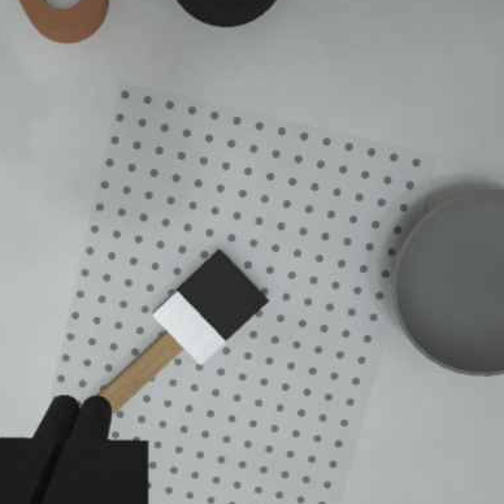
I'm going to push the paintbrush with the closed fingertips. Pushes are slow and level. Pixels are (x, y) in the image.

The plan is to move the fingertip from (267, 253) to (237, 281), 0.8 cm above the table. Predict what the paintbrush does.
It slides along with almost no turn.
